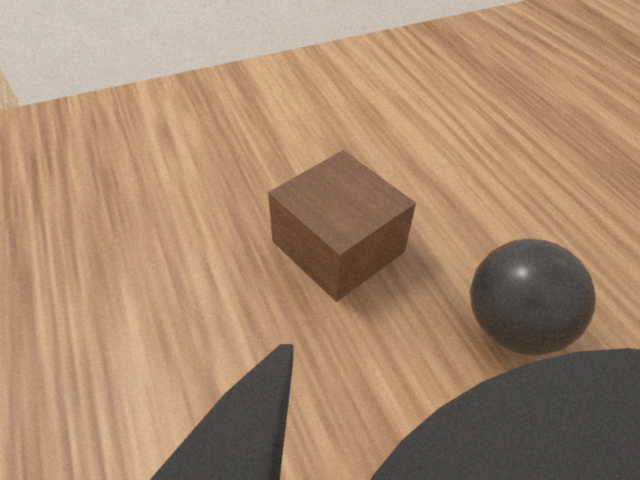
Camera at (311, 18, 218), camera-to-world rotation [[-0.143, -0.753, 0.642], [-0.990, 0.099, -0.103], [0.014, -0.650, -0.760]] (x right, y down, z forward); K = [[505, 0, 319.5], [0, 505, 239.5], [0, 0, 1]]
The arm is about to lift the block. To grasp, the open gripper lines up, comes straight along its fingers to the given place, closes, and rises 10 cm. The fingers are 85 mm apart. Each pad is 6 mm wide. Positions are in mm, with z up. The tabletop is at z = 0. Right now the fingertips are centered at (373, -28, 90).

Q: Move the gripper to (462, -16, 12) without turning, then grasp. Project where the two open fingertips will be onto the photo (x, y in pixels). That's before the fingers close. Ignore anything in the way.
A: (254, 271) and (421, 274)

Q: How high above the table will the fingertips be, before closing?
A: 12 mm

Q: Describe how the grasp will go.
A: A finger catches its edge, and pushes it aside.
